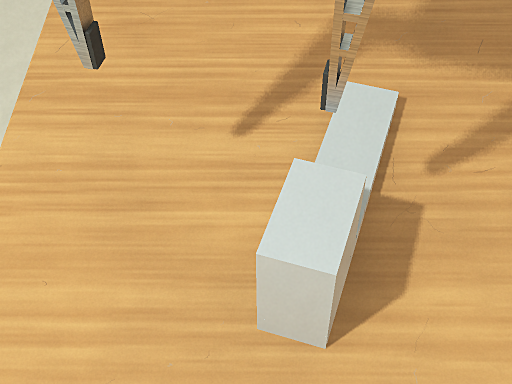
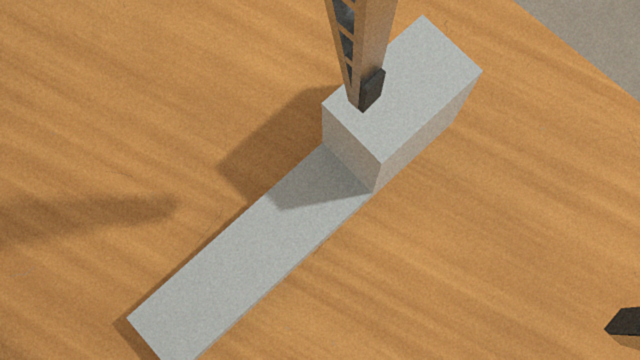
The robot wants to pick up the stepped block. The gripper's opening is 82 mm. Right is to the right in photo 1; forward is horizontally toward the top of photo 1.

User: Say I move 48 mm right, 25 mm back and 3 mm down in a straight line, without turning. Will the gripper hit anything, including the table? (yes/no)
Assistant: no
